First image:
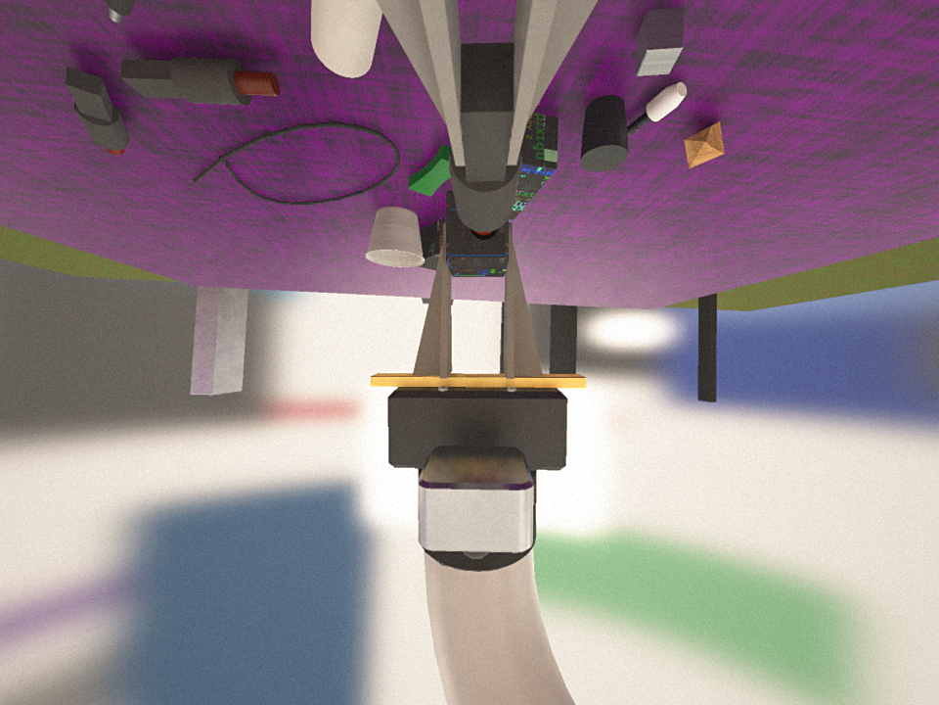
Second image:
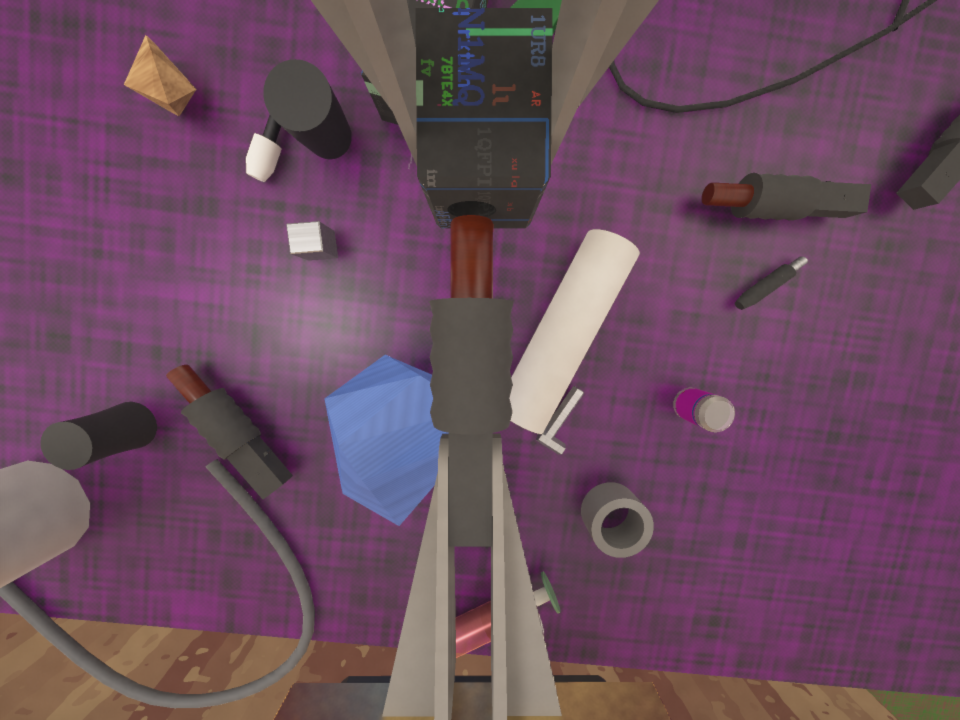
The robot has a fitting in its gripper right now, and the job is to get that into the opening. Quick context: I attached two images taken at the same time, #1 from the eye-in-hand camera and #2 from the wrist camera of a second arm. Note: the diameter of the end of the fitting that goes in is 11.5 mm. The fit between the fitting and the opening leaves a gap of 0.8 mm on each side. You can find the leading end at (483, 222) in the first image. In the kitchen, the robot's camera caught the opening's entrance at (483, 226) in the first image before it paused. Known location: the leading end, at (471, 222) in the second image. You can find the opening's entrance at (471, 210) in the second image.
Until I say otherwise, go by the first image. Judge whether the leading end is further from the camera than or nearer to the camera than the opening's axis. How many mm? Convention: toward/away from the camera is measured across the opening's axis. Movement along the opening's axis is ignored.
Further, 0.5 mm
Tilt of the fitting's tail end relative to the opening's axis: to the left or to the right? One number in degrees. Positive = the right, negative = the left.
0
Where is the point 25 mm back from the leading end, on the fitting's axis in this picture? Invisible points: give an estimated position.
(484, 199)
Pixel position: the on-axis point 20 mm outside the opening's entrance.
(484, 209)
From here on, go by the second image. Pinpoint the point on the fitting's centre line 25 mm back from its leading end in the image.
(471, 315)
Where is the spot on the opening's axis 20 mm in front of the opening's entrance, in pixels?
(471, 285)
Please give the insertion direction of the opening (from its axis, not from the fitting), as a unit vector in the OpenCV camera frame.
[0.00, -1.00, -0.05]
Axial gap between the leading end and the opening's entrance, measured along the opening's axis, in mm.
2.9 mm
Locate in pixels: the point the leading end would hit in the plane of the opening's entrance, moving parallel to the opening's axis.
(471, 210)
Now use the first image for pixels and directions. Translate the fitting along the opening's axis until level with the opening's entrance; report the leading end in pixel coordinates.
(483, 225)
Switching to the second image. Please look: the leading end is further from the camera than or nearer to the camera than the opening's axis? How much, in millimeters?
Further, 0.5 mm
